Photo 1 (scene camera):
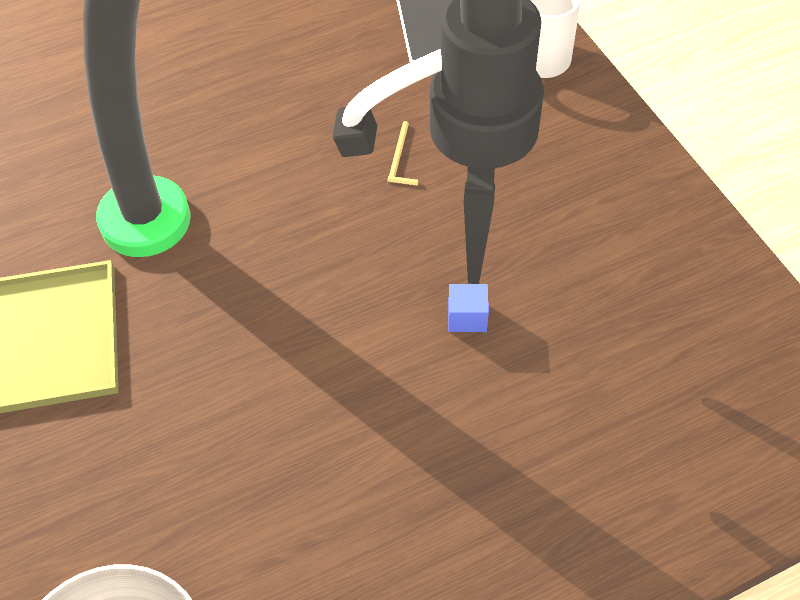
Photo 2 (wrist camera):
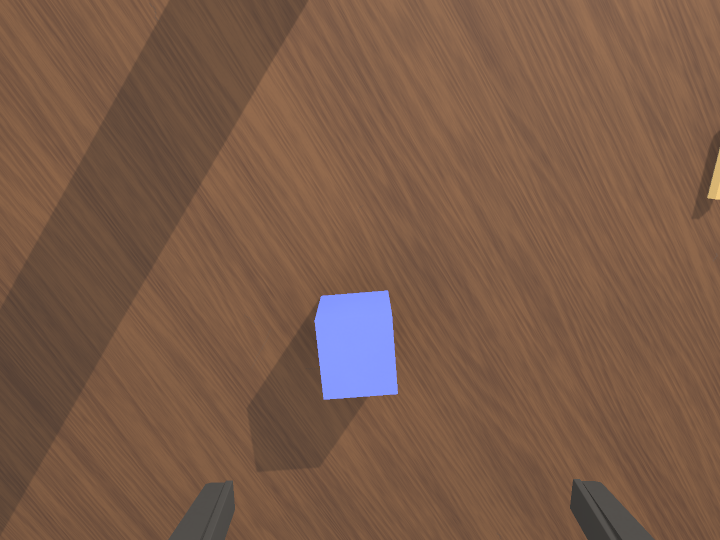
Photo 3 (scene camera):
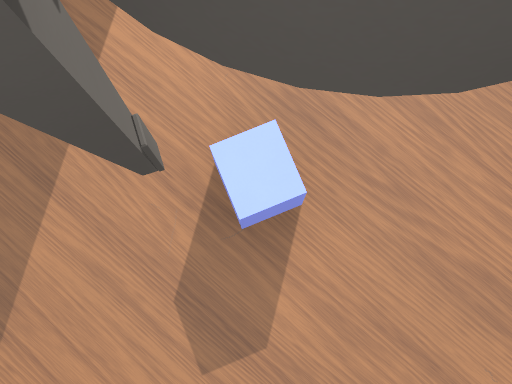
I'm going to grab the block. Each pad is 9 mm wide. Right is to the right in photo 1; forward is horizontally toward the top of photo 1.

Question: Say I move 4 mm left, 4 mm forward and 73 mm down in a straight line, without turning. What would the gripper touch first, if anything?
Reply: Nothing
